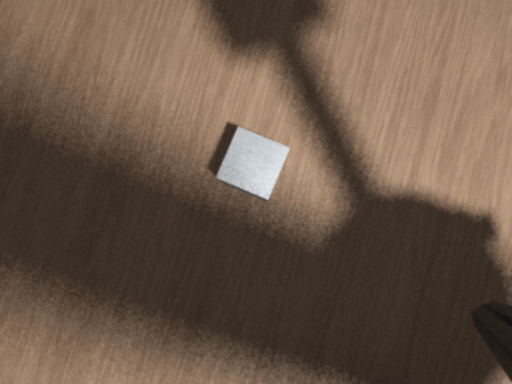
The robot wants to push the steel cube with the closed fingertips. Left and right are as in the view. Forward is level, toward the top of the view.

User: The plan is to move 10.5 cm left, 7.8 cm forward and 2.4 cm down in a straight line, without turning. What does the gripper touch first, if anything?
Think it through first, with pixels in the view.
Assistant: Path of the gripper's tip: (482, 311) to (206, 119)
Height above the table: 6.4 cm to 4.0 cm
Nothing is in the way.
Answer: Nothing
